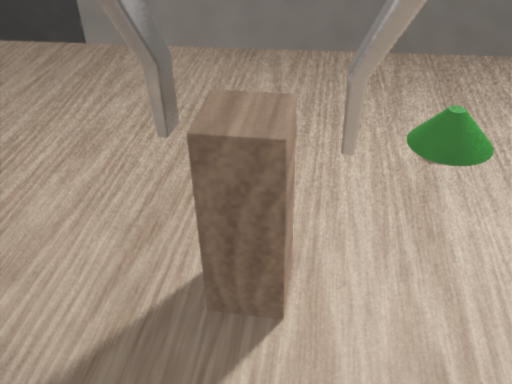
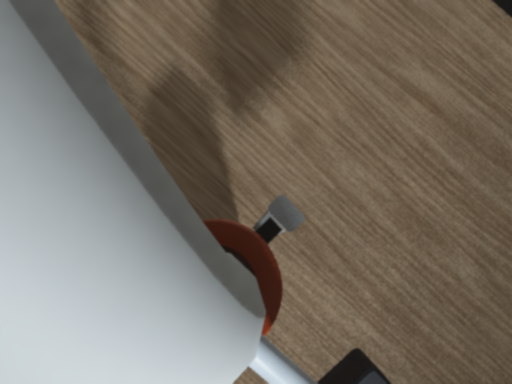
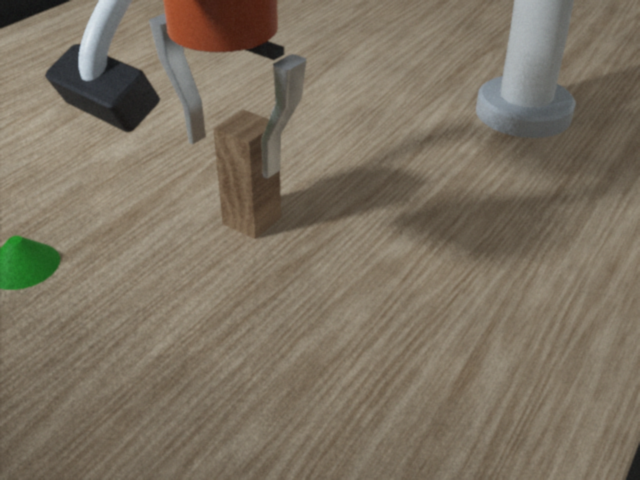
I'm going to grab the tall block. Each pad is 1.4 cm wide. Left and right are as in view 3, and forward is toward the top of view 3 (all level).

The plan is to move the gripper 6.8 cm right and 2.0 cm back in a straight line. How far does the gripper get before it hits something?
About 1.9 cm
